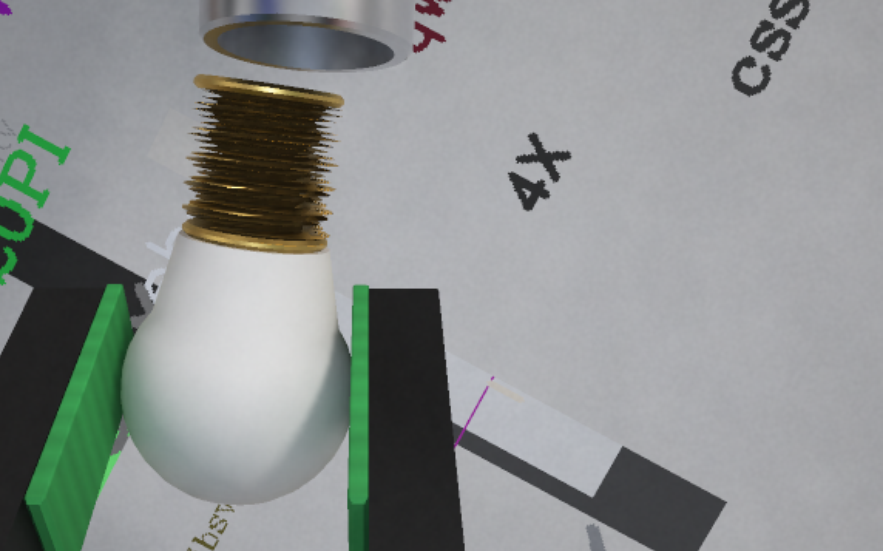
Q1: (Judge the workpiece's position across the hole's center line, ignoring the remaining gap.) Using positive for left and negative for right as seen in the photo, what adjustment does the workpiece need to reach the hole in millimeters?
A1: -2.9 mm

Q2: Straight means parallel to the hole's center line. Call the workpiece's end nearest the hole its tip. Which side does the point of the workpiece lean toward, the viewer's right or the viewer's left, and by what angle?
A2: The viewer's right, 4°

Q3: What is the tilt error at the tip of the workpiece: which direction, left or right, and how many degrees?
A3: Right, 4°

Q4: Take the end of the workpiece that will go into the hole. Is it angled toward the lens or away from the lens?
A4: Toward the lens

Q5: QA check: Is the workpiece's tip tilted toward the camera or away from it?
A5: The tip is tilted 9° toward the camera.

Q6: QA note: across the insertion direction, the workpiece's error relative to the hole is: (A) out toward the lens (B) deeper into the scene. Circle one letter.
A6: B

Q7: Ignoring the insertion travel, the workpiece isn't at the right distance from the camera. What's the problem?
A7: It's too far from the camera.

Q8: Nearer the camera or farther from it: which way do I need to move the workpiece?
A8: Nearer the camera.
